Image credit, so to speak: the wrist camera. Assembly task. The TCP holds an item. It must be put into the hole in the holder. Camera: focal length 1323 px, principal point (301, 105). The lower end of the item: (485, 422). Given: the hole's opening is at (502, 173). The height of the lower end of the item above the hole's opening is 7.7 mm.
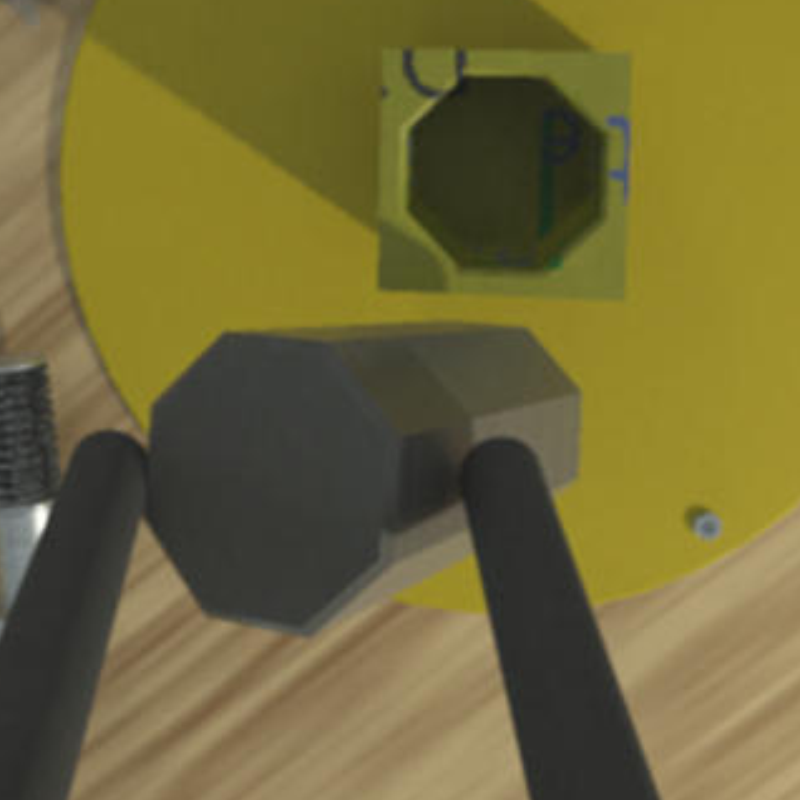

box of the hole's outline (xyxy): [404, 75, 603, 272]
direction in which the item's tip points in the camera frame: [0.45, 0.13, 0.89]
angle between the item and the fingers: 32°
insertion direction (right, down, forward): [0.14, -0.03, 0.99]
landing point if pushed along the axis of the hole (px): (485, 410)
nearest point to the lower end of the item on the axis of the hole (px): (503, 177)

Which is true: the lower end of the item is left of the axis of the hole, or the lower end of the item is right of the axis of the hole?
left

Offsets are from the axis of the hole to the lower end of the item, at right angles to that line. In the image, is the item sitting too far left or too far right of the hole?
Left

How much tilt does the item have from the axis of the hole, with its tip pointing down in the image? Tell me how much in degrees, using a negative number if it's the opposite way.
9

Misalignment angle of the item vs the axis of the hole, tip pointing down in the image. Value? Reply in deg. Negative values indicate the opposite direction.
9

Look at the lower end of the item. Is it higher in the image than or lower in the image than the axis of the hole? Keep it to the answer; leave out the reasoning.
lower

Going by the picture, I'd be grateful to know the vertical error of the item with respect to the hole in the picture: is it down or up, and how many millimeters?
Down, 40.0 mm

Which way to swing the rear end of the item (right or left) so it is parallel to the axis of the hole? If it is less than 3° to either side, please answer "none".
right
